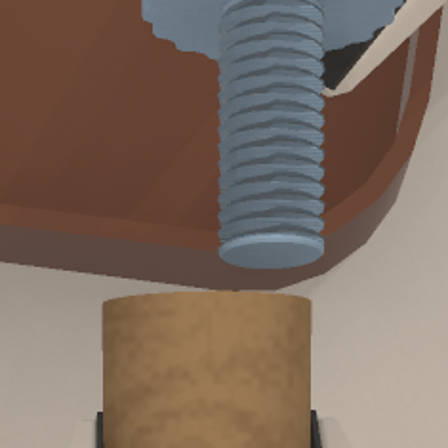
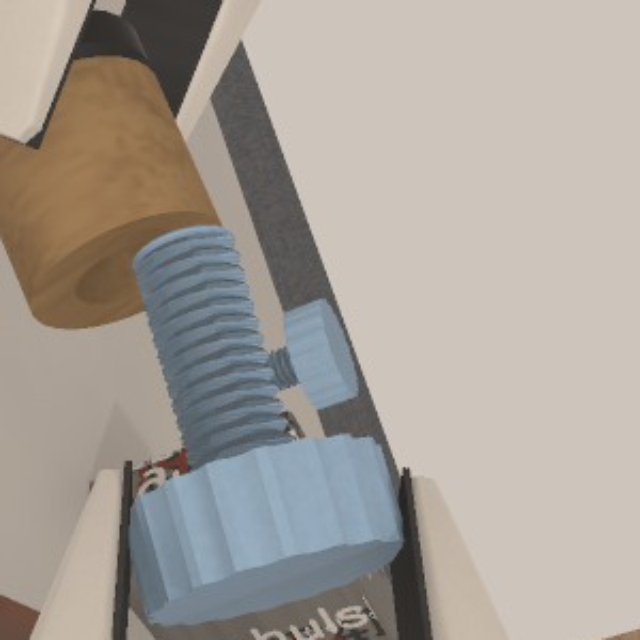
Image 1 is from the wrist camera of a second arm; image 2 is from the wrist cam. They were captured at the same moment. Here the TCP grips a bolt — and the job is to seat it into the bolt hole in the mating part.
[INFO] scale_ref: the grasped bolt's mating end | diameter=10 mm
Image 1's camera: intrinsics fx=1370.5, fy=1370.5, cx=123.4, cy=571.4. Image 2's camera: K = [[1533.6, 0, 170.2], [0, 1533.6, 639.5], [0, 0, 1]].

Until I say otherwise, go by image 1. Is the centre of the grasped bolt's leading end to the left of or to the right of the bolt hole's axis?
right
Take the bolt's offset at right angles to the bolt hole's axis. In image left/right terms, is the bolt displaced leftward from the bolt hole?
No
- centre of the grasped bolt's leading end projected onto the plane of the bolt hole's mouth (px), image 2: (168, 216)
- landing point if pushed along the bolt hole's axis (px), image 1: (271, 294)
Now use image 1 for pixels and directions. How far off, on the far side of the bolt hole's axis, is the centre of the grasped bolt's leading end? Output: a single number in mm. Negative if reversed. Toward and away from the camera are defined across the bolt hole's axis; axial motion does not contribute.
-7.2
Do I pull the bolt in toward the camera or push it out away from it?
Push it out away from the camera, 7.2 mm.
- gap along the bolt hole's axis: 3.5 mm
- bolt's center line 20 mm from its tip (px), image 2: (240, 453)
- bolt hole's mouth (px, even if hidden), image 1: (206, 303)
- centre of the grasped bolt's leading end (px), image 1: (271, 255)
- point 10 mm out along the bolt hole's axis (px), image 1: (206, 198)
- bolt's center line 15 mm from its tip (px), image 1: (271, 94)
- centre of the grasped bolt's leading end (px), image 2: (182, 248)
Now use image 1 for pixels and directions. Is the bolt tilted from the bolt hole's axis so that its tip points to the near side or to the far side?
near side
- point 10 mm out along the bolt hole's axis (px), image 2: (166, 363)
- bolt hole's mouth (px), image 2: (128, 273)
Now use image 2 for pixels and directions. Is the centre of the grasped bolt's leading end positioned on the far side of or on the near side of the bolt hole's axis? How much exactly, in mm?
7.6 mm to the near side
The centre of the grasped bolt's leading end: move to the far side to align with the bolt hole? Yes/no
yes
